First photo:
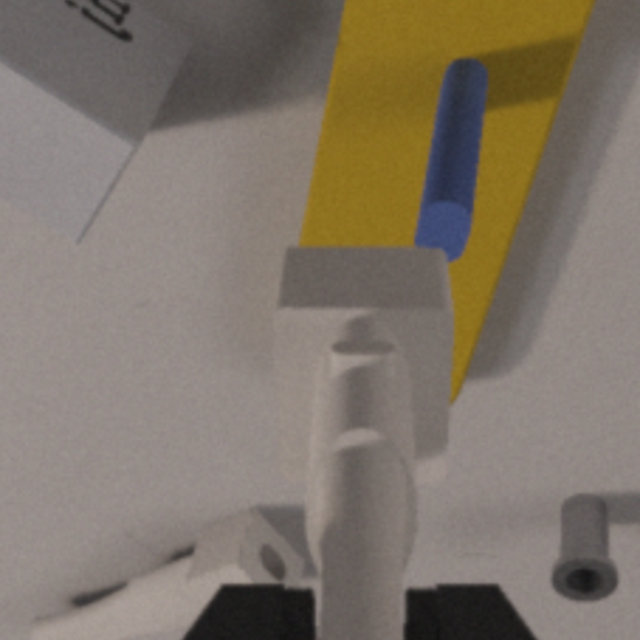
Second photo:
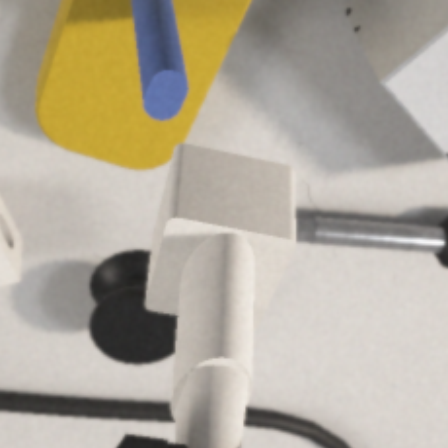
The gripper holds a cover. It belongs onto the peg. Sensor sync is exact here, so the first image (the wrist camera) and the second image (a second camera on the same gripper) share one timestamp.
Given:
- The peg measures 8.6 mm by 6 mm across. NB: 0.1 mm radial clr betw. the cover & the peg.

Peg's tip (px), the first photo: (442, 233)
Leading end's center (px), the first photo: (363, 331)
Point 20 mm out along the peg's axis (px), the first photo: (427, 339)
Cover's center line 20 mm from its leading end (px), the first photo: (362, 438)
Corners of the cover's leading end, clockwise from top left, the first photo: (280, 244), (447, 246), (438, 410), (286, 409)
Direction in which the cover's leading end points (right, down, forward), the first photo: [0.00, -0.57, 0.82]
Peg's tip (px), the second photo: (165, 95)
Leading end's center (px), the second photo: (220, 203)
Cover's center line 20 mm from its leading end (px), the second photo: (214, 317)
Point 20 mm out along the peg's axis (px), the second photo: (177, 171)
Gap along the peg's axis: 23 mm
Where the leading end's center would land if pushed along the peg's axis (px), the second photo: (202, 116)
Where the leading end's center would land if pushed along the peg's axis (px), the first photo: (388, 210)
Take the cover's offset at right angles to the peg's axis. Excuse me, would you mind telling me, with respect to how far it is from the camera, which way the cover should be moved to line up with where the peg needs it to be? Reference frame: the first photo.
Farther from the camera
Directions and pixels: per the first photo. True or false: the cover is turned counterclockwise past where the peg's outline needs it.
True
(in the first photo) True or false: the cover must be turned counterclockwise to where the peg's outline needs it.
False
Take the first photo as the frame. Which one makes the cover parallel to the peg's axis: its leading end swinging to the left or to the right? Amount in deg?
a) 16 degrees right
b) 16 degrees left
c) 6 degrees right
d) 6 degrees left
c
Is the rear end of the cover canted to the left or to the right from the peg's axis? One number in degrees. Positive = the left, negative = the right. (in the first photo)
-6
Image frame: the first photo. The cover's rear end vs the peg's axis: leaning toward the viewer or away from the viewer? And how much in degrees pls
11 degrees toward
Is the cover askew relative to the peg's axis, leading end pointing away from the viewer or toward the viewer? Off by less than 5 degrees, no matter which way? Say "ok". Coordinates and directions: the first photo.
Away
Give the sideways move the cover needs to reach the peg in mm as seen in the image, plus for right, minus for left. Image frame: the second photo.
-5 mm
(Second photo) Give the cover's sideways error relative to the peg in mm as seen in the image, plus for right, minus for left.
+5 mm
